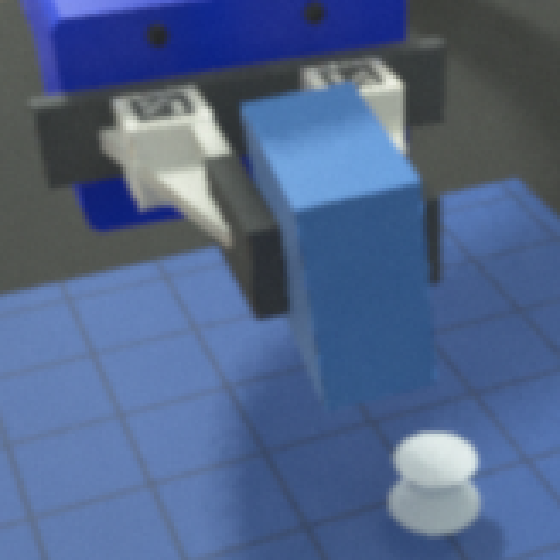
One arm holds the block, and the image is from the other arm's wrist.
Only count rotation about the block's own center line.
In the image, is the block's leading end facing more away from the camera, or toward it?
toward
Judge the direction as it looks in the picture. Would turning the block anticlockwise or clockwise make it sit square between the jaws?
clockwise
